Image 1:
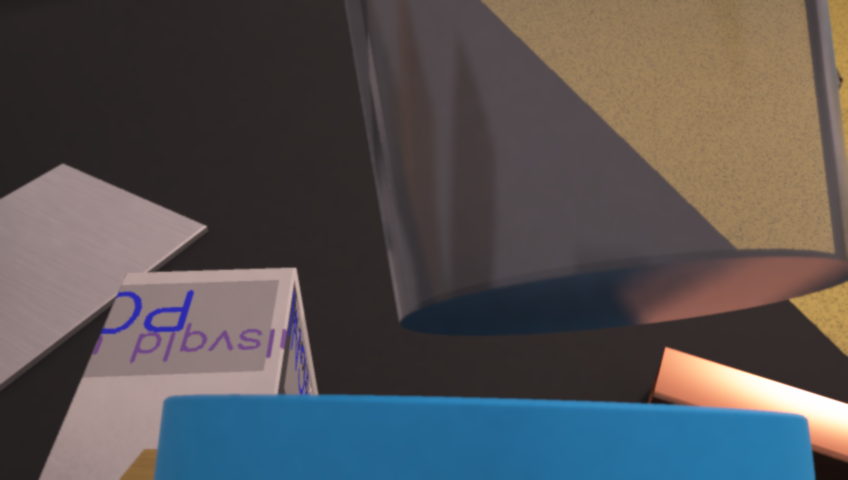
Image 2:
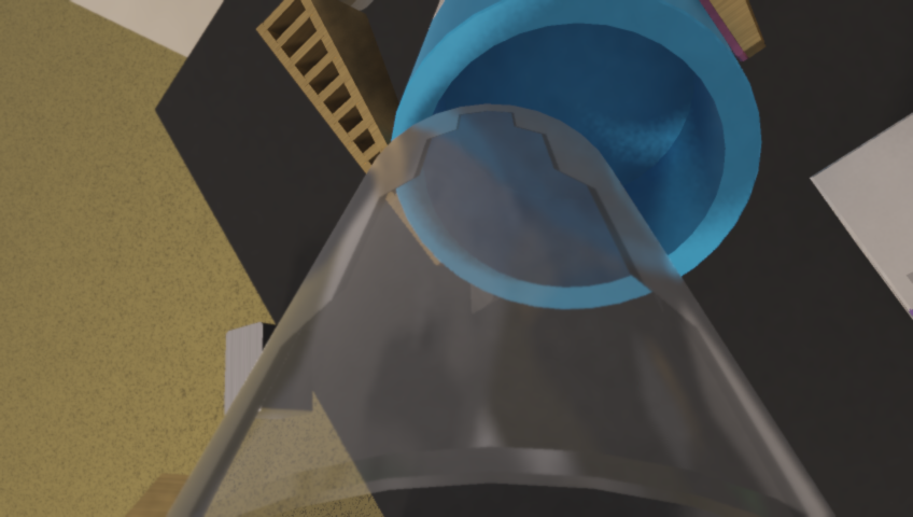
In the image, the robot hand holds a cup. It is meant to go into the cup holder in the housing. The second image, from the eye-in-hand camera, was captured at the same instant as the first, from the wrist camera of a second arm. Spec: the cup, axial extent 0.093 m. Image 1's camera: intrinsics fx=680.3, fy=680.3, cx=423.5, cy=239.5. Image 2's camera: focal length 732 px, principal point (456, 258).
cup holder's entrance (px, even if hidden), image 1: (474, 408)
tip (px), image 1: (612, 307)
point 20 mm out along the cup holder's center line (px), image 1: (475, 252)
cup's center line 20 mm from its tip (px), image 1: (590, 154)
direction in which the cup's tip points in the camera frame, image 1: [0.08, 0.97, -0.25]
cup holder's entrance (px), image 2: (570, 170)
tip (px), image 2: (488, 234)
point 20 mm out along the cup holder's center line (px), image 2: (572, 226)
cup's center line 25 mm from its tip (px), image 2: (490, 309)
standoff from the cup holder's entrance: 12.5 mm
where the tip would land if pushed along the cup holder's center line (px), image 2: (492, 200)
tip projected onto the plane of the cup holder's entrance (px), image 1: (617, 412)
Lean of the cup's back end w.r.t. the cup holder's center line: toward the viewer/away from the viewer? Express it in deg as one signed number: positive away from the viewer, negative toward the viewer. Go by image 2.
-5
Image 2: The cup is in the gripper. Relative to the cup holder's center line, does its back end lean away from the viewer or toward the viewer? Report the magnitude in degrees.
5° toward
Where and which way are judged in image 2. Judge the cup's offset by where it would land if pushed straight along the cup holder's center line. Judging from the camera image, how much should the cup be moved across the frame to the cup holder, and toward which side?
15.4 mm toward the right
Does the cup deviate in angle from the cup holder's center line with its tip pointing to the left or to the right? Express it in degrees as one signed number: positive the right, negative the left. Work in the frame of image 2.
-4
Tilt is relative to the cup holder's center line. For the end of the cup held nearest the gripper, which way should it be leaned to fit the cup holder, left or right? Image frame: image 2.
left
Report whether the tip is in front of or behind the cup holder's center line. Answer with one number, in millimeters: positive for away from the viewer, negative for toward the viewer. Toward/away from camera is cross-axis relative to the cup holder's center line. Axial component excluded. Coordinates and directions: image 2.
7.4
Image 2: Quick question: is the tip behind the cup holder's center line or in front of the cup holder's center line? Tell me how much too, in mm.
7.4 mm behind
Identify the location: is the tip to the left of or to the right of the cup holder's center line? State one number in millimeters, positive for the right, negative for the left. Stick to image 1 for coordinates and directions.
17.1
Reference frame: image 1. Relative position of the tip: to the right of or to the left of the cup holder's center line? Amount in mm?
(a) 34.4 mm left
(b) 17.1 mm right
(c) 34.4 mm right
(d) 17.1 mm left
b
